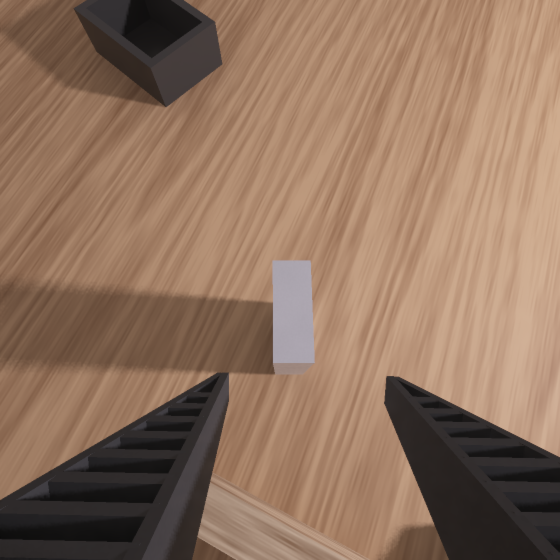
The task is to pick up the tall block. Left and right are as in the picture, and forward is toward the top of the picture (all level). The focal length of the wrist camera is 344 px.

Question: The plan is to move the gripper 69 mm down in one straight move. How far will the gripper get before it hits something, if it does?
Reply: All the way

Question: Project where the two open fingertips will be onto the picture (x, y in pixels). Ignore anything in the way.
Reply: (246, 389) and (349, 392)
